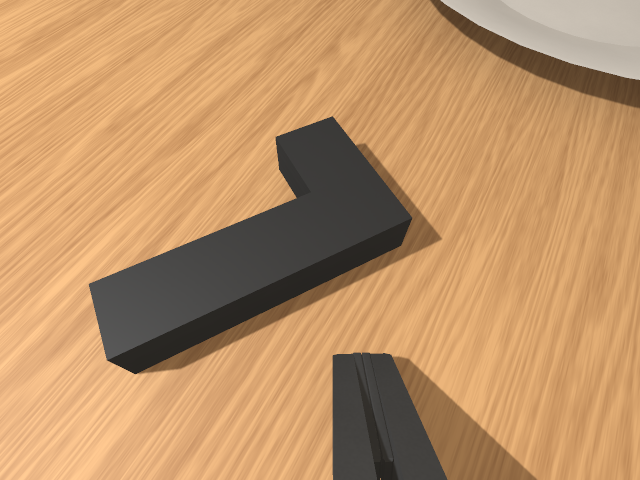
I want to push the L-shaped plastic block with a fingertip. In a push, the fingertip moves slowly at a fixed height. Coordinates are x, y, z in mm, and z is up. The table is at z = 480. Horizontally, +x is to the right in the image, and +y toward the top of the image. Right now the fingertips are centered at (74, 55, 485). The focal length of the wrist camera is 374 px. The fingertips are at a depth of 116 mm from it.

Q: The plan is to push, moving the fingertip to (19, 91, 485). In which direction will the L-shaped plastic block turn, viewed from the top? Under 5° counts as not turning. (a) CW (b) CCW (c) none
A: a

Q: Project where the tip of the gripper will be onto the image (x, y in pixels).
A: (200, 258)

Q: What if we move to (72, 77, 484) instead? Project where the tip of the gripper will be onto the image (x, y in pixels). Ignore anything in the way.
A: (348, 296)

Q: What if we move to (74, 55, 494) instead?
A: (364, 353)
